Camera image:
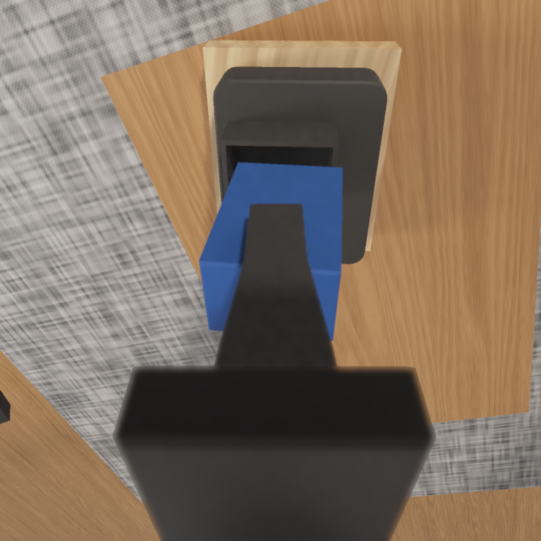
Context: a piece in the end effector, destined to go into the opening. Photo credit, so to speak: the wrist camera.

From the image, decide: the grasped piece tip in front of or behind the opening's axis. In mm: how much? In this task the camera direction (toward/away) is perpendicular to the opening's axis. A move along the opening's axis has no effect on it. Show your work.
Tip at (289, 196), opening at (278, 182)
Gap along the axis ≈ 7.2 mm
Pushed straight in, it lands at (289, 188)
Its miss has a component of 4.5 px away from the viewer
Scale that way ≈ 2.3 px/mm
Offset = 4.5 / 2.3 = 2.0 mm
Answer: 2.0 mm behind
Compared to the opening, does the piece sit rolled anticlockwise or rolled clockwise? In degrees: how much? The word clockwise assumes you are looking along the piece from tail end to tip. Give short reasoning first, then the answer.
Across its tip, its midline runs from (242, 193) to (337, 199)
Matched to the opening, that would run from (242, 193) to (337, 199)
So it's rolled about 0°
Answer: 0°
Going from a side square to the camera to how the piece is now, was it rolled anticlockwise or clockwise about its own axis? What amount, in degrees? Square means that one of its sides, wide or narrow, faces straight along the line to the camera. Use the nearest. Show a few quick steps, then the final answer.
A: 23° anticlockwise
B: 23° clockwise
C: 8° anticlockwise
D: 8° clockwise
Across its tip, its midline runs from (242, 193) to (337, 199)
Square to the camera, that would run from (242, 188) to (336, 205)
So it's rolled about 8° anticlockwise
Answer: C
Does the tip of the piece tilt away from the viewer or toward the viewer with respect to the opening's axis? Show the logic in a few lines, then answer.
Tip at (289, 196)
10 mm back along its center line: (286, 210)
If it were straight, that would be at (288, 209)
The difference has a component of 1.6 px away from the viewer
At about 2.4 px/mm, that's 1.6 / 2.4 = 0.7 mm
Its tail end leans asin(0.7 / 10) = 4° that way, so its tip points toward the viewer
Answer: toward
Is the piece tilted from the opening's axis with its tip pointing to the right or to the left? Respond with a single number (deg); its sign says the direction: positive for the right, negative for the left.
4
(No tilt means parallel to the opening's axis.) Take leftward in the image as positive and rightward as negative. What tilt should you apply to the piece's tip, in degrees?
4°
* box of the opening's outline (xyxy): [225, 145, 333, 217]
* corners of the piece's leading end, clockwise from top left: (240, 163), (340, 168), (334, 227), (244, 221)
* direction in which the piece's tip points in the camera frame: [0.13, -0.64, 0.76]
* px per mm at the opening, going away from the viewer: 2.3
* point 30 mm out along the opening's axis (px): (274, 221)
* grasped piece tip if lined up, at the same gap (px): (277, 191)
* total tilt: 5°
